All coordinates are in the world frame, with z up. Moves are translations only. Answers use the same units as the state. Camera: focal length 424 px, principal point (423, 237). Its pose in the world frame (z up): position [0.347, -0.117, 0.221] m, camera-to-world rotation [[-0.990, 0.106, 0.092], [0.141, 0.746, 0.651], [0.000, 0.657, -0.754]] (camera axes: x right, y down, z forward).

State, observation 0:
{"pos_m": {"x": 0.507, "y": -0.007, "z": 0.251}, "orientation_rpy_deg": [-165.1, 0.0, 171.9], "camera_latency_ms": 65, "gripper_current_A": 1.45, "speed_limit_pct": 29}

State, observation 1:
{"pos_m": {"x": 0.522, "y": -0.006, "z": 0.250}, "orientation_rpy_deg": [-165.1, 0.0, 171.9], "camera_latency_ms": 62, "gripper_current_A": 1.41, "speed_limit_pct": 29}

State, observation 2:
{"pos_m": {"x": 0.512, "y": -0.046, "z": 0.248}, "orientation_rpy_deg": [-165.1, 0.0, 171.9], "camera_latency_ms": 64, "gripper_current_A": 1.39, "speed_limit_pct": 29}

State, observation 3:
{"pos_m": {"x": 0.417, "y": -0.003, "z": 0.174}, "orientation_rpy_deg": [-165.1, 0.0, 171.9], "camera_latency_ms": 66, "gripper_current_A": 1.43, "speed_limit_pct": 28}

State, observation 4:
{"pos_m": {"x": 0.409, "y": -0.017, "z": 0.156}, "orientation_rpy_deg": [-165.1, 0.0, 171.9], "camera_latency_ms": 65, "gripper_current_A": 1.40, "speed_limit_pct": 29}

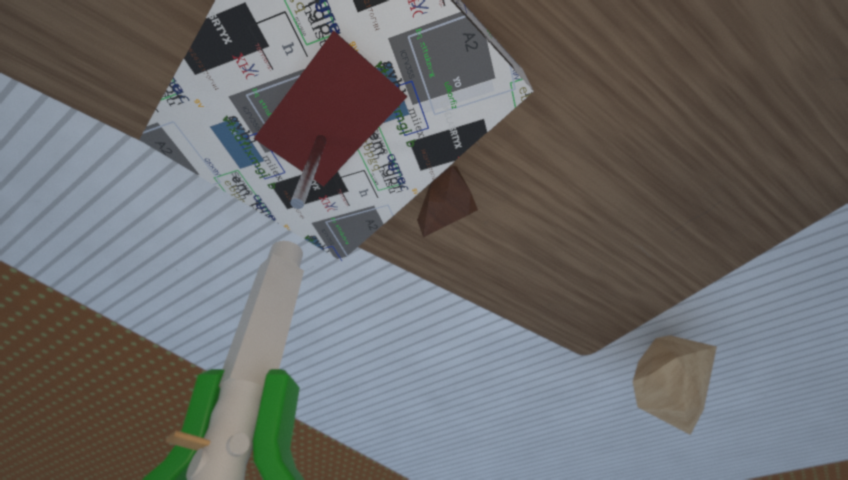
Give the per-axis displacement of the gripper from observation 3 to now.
{"x": -0.008, "y": -0.014, "z": -0.018}

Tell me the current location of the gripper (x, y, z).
{"x": 0.409, "y": -0.017, "z": 0.156}

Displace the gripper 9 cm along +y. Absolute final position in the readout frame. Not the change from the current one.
{"x": 0.409, "y": 0.073, "z": 0.156}

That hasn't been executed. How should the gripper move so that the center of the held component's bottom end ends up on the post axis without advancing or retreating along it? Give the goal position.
{"x": 0.409, "y": -0.021, "z": 0.156}
